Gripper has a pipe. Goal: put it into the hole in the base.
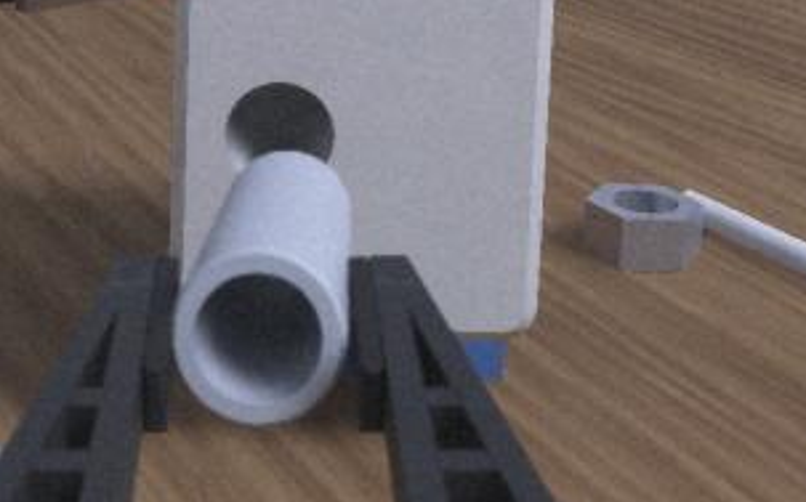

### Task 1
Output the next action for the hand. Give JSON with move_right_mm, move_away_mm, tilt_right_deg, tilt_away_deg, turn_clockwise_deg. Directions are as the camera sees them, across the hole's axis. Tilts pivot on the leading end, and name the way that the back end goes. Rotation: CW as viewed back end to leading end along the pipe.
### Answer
{"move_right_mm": -0.9, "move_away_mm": 2.5, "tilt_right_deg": 3, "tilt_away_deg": 10, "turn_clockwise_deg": 0}
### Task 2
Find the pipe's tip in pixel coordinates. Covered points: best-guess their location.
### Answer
(287, 215)
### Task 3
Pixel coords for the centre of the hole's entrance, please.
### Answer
(279, 135)
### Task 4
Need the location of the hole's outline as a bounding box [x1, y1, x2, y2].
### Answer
[224, 82, 334, 188]
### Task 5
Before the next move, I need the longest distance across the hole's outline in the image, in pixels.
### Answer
110 px
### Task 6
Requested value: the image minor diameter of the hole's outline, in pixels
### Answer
106 px
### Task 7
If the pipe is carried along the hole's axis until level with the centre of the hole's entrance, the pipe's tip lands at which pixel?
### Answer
(286, 117)
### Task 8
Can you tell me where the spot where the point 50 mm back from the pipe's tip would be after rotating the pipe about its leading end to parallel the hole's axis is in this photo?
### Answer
(289, 442)
